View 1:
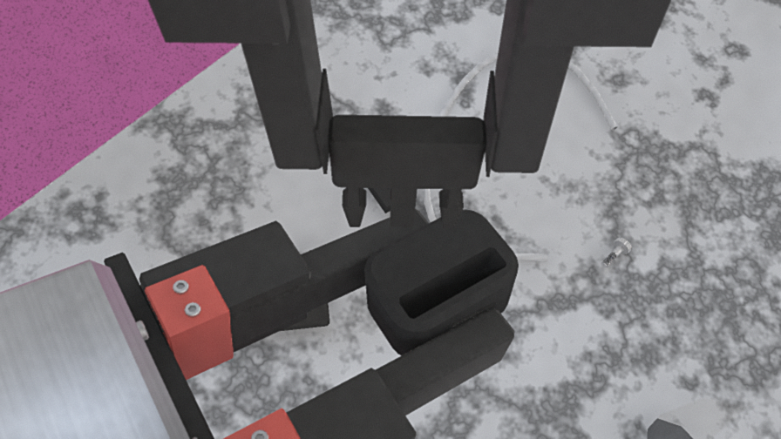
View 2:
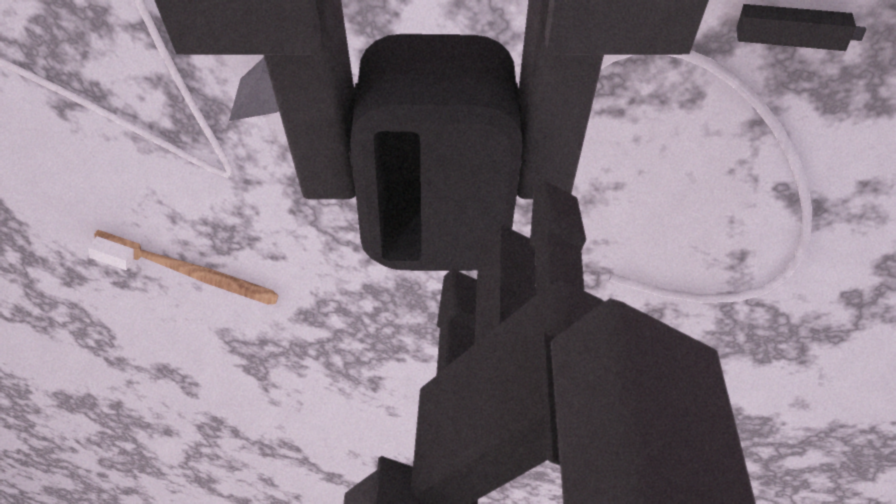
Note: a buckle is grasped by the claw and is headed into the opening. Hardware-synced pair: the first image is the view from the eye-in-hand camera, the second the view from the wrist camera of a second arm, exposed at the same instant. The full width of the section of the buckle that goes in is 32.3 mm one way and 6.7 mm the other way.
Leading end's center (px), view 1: (401, 217)
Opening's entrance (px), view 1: (453, 281)
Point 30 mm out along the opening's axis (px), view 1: (461, 224)
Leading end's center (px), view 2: (506, 240)
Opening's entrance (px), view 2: (399, 202)
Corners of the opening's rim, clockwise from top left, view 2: (372, 131), (420, 131), (421, 261), (382, 260)
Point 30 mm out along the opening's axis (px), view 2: (392, 338)
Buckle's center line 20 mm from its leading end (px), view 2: (505, 341)
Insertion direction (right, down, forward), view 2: [0.00, -0.76, 0.65]
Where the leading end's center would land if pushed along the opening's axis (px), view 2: (502, 178)
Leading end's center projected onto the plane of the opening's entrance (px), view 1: (401, 244)
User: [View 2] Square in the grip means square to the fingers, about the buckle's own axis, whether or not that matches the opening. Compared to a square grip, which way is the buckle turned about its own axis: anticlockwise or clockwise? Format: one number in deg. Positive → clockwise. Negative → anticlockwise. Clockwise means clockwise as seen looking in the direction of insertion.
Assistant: -1.8
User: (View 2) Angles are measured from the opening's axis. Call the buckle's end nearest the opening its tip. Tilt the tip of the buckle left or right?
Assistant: Left
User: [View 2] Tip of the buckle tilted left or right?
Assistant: Right
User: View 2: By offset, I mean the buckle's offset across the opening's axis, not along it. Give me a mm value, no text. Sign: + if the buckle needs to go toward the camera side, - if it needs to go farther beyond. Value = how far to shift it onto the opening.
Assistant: -5.7
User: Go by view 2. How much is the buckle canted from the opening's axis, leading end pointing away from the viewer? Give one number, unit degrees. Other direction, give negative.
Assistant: -0.1
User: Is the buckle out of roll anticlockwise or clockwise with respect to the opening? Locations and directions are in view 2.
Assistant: Clockwise
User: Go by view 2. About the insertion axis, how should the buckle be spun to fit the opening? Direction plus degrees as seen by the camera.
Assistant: CCW 31.6°
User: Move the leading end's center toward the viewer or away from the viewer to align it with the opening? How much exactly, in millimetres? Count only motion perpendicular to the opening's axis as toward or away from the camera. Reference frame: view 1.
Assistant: Toward, 11.1 mm
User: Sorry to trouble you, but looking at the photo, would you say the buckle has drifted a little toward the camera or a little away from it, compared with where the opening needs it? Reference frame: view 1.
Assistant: away
